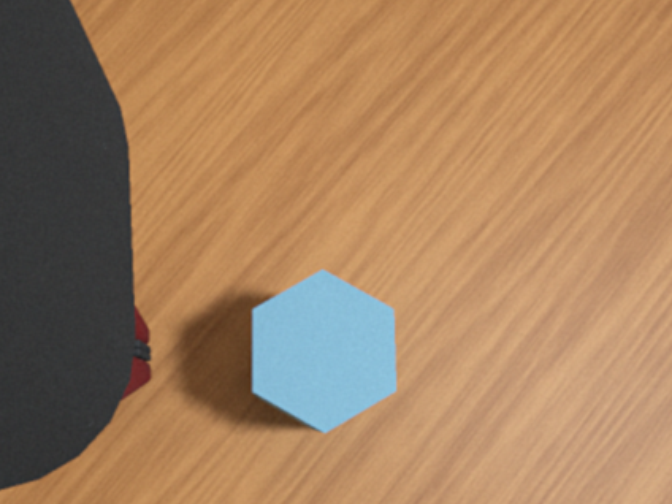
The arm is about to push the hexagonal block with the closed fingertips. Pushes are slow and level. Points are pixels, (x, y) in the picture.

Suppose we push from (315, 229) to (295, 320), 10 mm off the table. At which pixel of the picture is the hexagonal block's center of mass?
(317, 357)

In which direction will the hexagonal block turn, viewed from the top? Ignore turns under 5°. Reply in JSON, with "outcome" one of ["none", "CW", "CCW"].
{"outcome": "CCW"}
